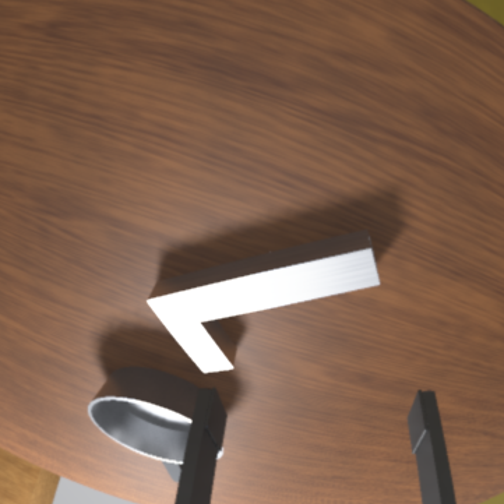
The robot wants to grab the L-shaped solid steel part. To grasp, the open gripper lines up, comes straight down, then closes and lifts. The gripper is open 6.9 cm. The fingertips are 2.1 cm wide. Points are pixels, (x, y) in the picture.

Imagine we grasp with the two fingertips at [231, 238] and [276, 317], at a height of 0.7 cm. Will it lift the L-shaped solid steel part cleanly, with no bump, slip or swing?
Yes.
